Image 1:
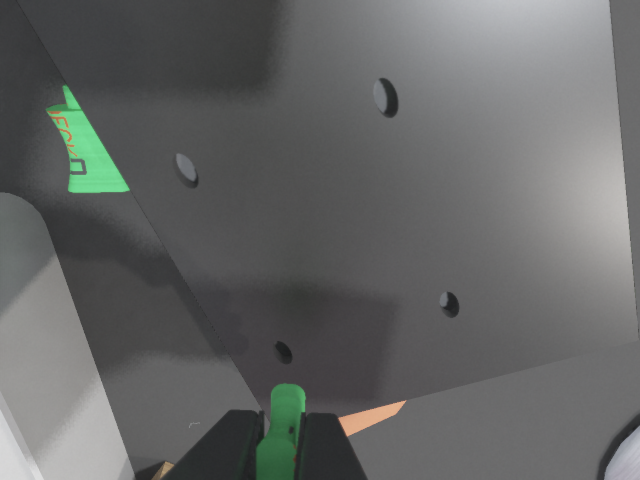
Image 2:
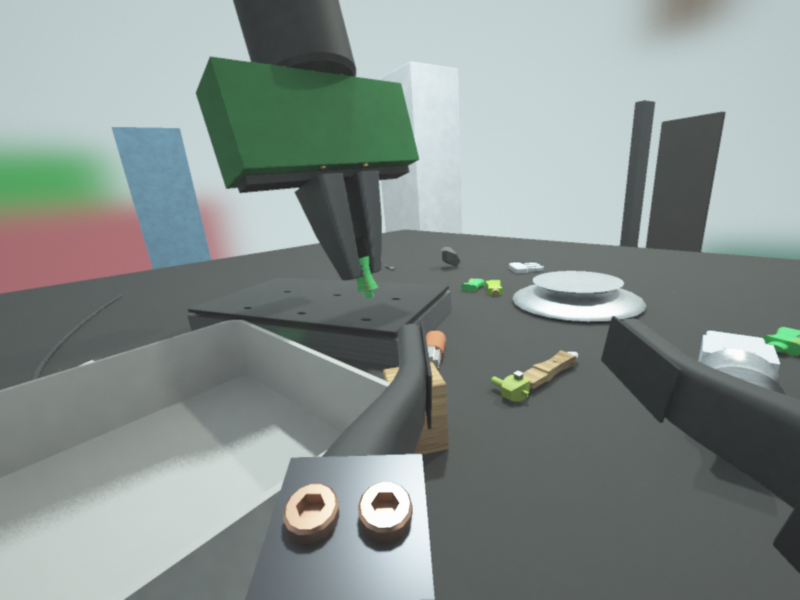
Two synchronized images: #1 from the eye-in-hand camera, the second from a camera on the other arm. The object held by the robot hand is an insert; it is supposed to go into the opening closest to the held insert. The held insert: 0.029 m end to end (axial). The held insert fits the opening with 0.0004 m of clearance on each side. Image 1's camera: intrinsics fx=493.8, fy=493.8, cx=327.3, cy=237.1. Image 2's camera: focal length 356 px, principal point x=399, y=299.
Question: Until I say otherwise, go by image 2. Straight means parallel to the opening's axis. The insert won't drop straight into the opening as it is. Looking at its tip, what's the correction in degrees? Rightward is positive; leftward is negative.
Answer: -11°
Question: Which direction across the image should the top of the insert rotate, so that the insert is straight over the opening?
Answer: Right
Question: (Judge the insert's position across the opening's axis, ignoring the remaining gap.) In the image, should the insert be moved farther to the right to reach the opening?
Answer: No
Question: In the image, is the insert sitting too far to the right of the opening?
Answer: Yes
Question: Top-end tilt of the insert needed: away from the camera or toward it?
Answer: The top end needs tilting 12° toward the camera.
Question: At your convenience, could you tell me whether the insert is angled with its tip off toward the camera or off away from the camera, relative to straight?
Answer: Toward
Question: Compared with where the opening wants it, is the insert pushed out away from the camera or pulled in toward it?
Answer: Pulled in
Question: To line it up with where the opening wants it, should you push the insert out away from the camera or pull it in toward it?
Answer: Push out
